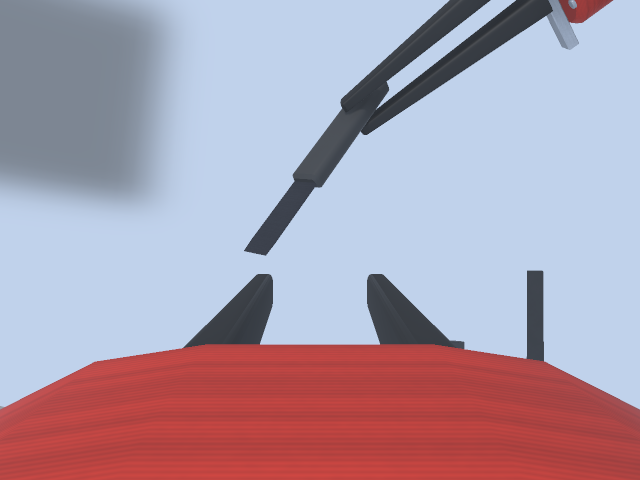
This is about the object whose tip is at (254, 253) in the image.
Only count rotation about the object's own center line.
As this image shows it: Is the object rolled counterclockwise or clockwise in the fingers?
Clockwise
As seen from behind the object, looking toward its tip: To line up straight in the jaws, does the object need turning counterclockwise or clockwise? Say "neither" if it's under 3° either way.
Clockwise
